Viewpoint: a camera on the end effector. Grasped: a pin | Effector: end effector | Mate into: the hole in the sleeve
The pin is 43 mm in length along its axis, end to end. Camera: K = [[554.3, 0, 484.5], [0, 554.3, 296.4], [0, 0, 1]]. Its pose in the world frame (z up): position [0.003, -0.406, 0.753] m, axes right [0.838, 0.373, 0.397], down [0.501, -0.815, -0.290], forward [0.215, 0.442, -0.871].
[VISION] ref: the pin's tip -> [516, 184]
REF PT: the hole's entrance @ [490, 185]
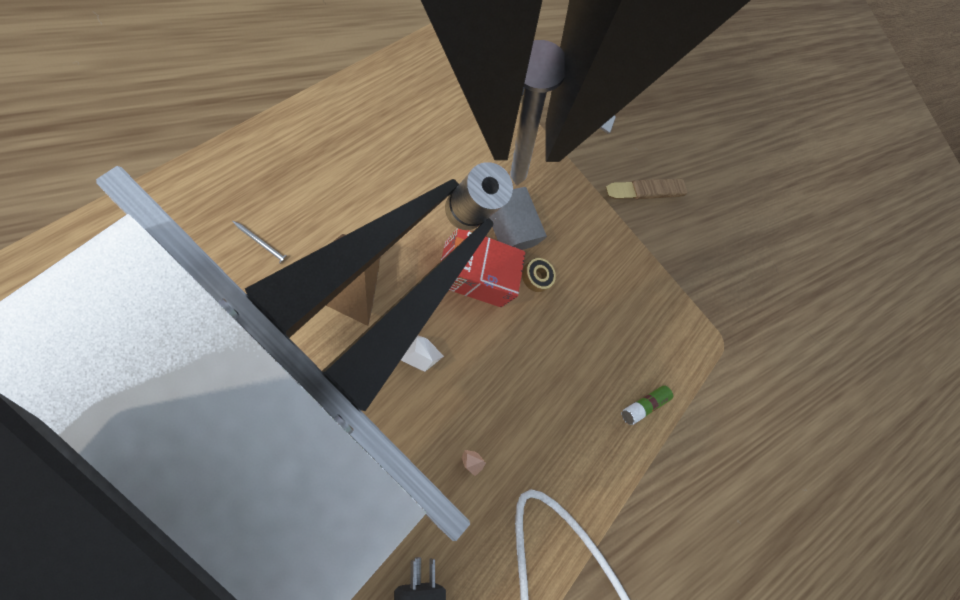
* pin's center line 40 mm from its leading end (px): [538, 75]
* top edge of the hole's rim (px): [490, 176]
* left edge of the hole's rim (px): [481, 184]
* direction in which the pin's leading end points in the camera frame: [-0.02, 0.20, 0.98]
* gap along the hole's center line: 19.2 mm
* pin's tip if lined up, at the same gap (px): [518, 157]
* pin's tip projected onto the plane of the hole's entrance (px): [488, 208]

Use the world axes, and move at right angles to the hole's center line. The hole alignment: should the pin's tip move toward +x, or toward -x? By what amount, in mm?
-x, 2.4 mm

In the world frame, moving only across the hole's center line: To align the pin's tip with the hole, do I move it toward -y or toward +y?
+y

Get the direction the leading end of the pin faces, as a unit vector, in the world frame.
[0.29, 0.26, -0.92]

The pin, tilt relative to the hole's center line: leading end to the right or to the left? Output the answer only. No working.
right

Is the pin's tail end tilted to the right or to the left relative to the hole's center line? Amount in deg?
left, 17.1°

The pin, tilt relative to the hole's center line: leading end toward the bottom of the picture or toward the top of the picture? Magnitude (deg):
down, 4.0°

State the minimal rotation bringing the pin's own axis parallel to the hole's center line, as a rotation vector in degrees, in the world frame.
[-4, 17, 3]

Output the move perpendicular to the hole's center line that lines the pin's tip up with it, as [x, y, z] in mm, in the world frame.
[-2.4, 5.5, 1.1]

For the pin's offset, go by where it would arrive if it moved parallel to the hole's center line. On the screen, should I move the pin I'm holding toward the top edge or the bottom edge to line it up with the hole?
top

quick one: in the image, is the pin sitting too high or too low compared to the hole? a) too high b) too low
b
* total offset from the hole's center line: 6.1 mm
